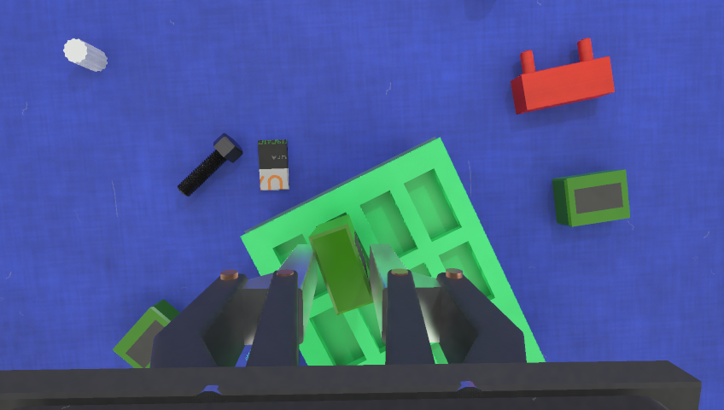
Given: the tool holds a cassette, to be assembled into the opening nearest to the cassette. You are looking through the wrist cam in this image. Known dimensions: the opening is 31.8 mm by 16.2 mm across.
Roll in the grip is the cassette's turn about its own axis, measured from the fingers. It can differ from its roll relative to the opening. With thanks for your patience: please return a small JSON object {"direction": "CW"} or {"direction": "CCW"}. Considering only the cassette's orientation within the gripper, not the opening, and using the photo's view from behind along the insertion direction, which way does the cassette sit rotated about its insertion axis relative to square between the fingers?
{"direction": "CCW"}
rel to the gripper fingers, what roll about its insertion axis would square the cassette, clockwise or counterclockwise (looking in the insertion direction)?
clockwise
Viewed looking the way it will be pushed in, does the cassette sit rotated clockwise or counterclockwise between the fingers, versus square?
counterclockwise
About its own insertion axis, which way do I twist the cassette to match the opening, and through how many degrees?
Counterclockwise, through 7 degrees.
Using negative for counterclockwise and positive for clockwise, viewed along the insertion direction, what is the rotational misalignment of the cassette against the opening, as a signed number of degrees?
+7°
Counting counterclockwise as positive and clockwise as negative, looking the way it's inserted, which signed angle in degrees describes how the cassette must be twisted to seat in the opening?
7°
